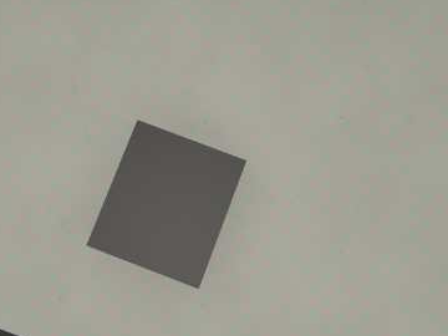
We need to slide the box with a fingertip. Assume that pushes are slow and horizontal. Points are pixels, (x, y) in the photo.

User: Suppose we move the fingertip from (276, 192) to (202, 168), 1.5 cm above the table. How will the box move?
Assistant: It slides, and turns counterclockwise by about 25° (seen from above).
